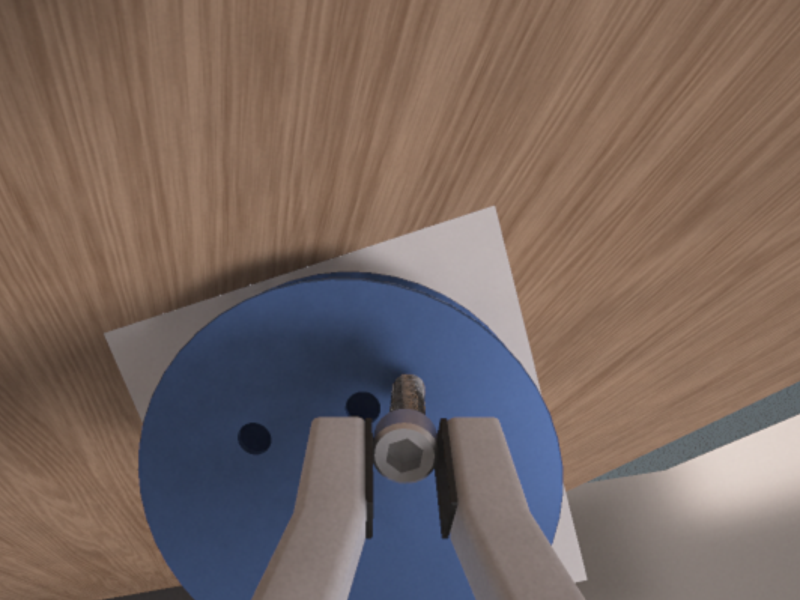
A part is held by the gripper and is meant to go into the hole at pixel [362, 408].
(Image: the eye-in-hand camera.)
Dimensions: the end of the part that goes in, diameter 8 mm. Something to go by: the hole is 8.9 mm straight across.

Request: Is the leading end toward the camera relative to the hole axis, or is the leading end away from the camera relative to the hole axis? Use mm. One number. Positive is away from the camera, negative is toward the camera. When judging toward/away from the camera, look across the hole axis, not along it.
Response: -7.0
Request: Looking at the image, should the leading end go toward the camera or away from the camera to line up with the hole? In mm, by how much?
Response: 7.0 mm away
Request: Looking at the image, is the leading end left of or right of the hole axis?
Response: Right
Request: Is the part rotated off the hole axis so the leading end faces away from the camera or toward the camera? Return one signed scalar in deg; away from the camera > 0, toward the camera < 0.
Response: -4
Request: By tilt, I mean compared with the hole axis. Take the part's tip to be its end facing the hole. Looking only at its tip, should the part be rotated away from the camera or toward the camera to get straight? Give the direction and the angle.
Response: Away from the camera, 4°
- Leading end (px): [408, 388]
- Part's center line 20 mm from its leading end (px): [406, 421]
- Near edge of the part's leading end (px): [410, 373]
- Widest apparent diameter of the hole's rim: 36 px
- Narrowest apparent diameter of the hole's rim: 33 px
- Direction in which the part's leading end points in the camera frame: [0.11, -0.33, 0.94]
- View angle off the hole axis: 19°
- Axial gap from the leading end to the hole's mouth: 1.9 mm
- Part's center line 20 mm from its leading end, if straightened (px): [409, 415]
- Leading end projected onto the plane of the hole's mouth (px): [408, 386]
